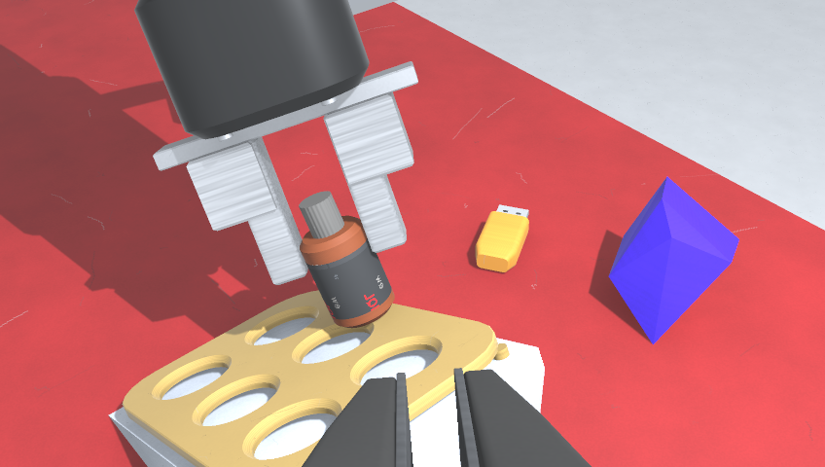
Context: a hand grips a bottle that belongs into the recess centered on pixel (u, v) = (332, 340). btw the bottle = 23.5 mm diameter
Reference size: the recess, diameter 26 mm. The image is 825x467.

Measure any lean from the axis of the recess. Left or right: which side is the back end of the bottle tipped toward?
Left
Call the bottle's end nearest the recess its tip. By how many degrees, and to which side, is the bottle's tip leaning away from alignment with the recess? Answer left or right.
3 degrees, right
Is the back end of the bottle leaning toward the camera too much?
Yes
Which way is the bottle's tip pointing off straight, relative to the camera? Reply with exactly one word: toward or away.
away
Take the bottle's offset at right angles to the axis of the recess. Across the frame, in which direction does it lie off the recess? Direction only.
right
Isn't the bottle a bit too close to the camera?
No
